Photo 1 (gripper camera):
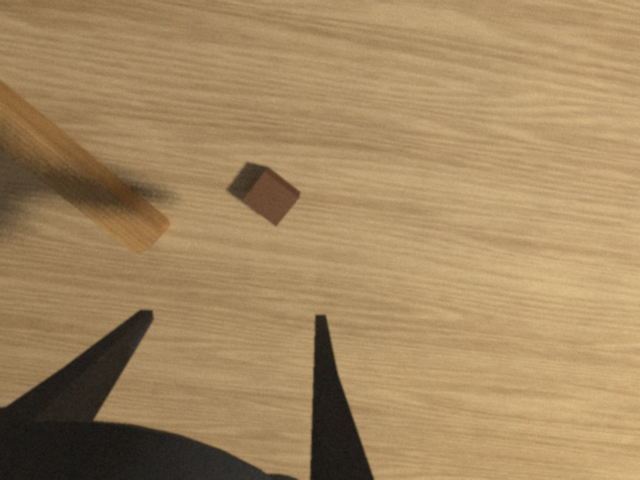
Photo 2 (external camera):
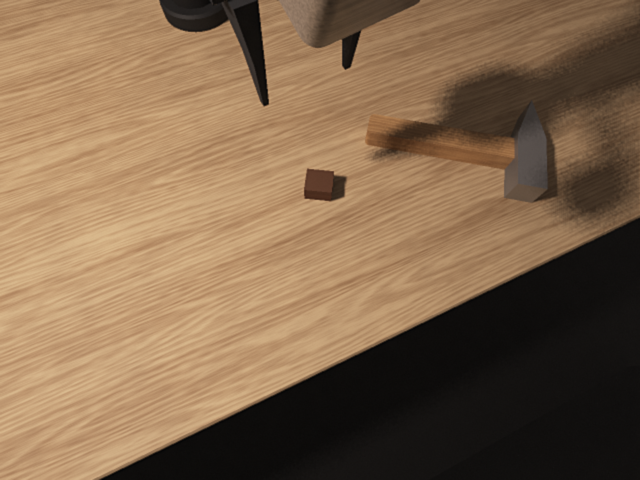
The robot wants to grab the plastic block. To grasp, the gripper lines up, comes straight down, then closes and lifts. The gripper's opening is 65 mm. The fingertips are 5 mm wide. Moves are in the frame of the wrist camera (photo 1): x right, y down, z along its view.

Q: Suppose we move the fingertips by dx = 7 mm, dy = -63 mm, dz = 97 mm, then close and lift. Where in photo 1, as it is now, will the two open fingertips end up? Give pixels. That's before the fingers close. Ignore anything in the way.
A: [228, 190] and [326, 193]

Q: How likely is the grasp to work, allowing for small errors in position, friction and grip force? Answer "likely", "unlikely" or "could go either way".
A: likely

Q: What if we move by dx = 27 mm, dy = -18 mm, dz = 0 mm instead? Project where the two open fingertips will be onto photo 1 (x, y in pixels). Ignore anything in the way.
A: [219, 270] and [380, 274]

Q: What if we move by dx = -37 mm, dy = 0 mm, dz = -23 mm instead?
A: [12, 328] and [204, 333]
